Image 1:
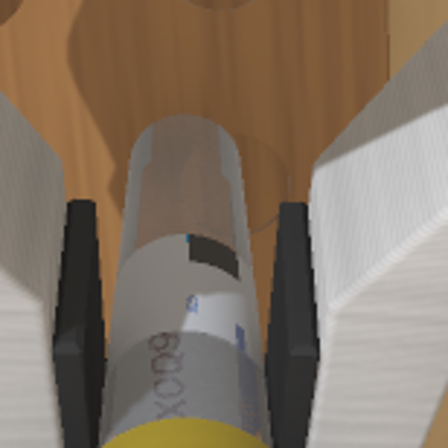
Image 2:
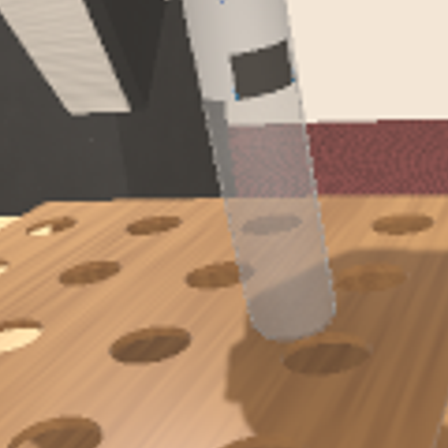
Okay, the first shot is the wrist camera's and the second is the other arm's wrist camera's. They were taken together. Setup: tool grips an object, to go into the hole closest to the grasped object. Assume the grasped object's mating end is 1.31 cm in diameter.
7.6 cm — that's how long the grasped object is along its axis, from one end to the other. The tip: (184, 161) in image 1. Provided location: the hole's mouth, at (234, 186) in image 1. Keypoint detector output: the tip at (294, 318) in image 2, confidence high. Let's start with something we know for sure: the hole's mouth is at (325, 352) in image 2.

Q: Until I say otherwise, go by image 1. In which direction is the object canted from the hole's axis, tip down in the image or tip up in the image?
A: Up
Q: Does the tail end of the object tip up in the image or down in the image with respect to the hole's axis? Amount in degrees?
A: Down, 9°
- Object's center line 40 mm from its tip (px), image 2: (245, 65)
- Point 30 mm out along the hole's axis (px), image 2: (303, 154)
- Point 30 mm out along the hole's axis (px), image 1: (245, 248)
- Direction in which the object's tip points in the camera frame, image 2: [0.12, 0.87, 0.48]
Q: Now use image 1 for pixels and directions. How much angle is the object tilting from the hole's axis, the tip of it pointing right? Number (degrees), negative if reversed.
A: 0
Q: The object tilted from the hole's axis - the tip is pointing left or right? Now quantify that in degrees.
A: 0°
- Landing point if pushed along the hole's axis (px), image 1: (185, 156)
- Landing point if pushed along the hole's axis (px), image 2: (296, 338)
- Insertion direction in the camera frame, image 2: [0.08, 0.93, 0.35]
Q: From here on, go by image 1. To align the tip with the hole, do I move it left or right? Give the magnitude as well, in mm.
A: Right, 6 mm
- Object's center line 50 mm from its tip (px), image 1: (185, 363)
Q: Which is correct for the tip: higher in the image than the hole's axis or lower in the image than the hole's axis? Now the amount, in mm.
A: Higher, 4 mm
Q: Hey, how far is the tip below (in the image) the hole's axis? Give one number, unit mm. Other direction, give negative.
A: -4
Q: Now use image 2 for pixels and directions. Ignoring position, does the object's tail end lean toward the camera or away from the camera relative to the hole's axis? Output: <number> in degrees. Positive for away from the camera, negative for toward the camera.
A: -8
